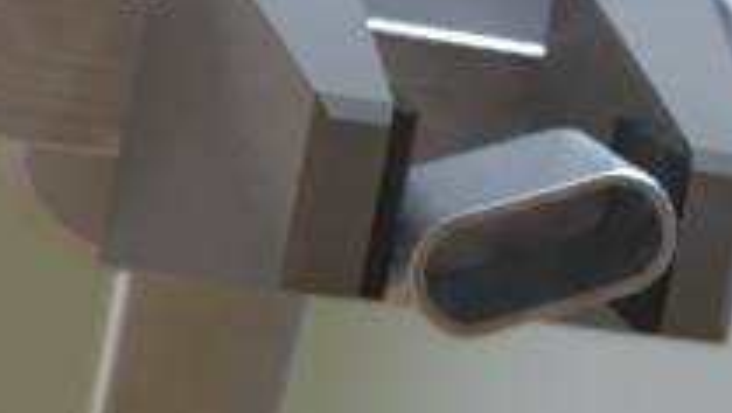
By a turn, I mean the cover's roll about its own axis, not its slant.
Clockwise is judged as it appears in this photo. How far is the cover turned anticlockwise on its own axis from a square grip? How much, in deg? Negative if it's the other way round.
24

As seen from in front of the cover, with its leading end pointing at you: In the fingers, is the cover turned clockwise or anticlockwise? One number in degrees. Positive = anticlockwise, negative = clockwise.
24

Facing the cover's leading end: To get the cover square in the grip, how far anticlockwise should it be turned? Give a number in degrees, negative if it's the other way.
-24
